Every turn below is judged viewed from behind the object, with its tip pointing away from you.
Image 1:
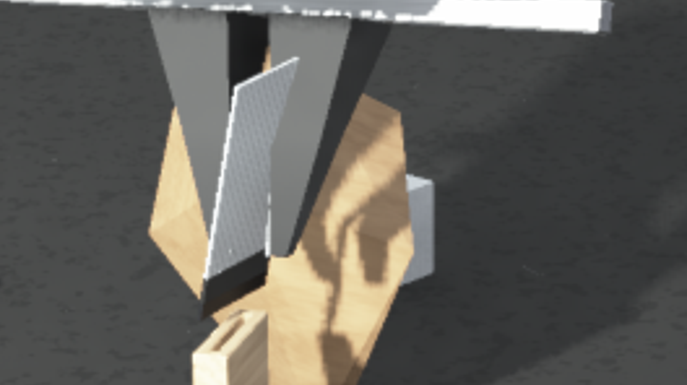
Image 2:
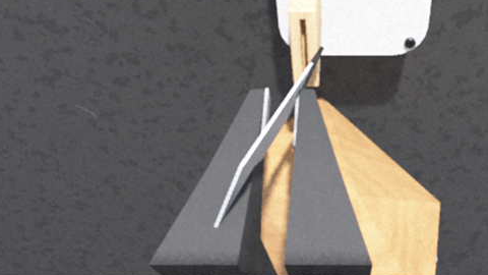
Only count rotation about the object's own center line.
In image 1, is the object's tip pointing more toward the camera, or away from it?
Away
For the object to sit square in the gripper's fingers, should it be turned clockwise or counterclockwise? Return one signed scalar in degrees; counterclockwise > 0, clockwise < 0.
23.7
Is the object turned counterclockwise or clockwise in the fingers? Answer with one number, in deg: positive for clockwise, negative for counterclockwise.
23.7
